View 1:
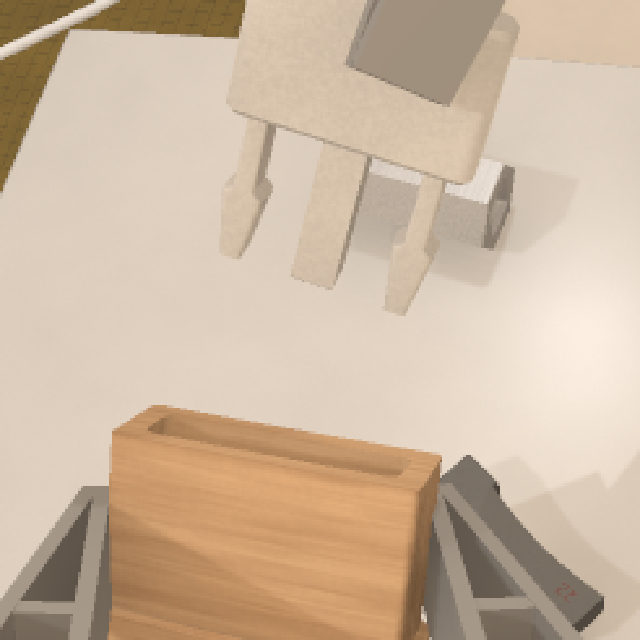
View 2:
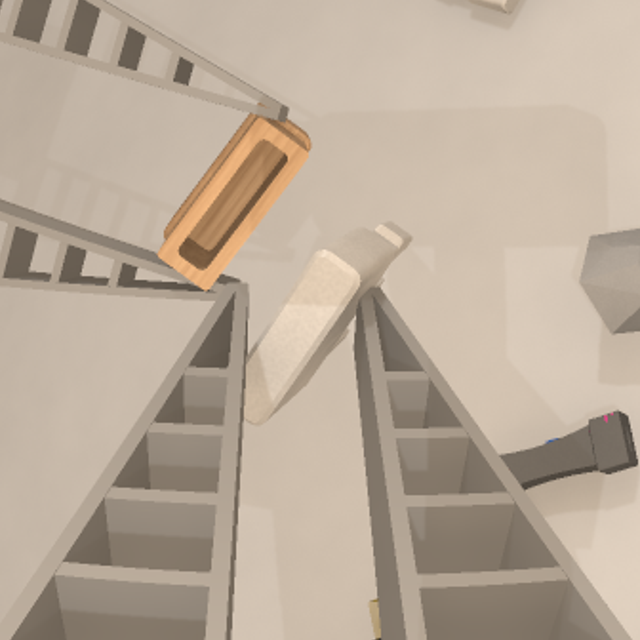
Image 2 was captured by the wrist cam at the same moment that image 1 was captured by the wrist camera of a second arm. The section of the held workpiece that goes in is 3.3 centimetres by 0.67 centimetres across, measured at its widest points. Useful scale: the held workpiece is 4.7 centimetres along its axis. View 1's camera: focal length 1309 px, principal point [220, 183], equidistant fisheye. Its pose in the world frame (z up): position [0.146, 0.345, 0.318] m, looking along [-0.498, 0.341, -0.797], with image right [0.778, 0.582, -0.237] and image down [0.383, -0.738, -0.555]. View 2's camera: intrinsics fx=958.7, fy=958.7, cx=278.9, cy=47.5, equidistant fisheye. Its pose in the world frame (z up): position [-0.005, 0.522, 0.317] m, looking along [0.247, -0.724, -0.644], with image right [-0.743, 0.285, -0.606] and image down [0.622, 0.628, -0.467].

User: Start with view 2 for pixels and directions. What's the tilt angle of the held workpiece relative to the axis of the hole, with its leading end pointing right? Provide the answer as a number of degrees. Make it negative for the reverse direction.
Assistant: 22.3
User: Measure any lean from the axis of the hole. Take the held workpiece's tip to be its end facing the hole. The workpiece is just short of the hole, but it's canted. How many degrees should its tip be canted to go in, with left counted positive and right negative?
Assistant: +22.3°
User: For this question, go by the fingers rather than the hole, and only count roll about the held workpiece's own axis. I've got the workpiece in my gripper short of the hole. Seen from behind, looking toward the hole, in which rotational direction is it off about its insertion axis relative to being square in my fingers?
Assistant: Clockwise
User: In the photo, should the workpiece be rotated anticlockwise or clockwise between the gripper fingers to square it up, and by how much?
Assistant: It should be rotated 30.4° anticlockwise between the fingers.
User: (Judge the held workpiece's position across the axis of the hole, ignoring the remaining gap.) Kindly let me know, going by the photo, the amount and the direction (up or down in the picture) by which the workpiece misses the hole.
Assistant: Down, 15 mm
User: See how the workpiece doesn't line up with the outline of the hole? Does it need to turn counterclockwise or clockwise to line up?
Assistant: clockwise
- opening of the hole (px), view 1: [277, 445]
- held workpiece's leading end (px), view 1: [316, 274]
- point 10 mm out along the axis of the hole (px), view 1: [283, 371]
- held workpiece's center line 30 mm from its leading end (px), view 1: [361, 98]
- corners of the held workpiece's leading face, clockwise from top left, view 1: [232, 233], [413, 294], [404, 317], [218, 253]
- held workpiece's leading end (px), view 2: [365, 281]
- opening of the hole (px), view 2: [232, 205]
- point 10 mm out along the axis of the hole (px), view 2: [230, 212]
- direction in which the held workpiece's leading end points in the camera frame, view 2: [0.38, -0.01, 0.93]
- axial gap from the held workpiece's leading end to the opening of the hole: 16 mm
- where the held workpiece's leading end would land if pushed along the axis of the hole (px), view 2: [359, 265]
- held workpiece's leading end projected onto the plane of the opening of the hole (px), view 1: [307, 376]
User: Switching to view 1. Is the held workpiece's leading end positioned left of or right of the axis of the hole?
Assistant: right
